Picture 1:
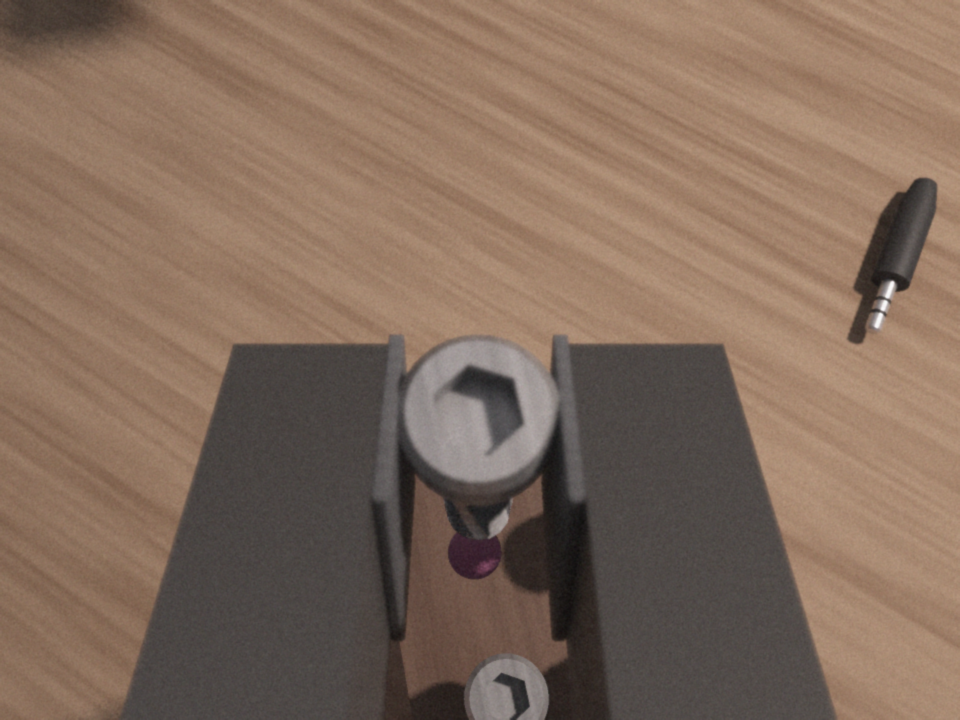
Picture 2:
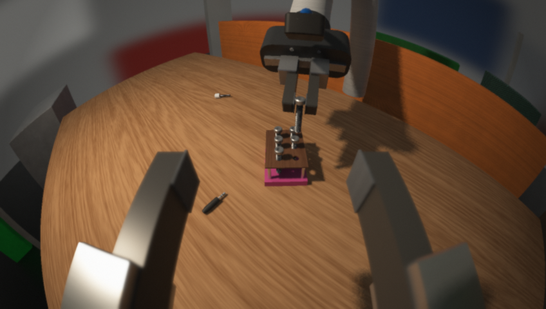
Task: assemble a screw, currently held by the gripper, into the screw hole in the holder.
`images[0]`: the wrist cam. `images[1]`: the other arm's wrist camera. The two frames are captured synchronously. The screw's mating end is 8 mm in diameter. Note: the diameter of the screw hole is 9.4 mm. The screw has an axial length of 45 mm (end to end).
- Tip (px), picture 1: (478, 508)
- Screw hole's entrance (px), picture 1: (474, 551)
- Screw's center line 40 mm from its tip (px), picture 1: (478, 426)
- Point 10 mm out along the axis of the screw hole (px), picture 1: (474, 544)
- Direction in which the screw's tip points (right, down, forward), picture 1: [0.00, 0.33, 0.95]
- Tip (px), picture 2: (297, 131)
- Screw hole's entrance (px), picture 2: (295, 158)
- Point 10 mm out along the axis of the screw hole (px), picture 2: (296, 152)
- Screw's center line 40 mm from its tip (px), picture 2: (300, 102)
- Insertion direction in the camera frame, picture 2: [0.01, 0.73, 0.69]
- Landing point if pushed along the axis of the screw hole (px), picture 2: (295, 158)
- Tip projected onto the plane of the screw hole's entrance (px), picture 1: (478, 551)
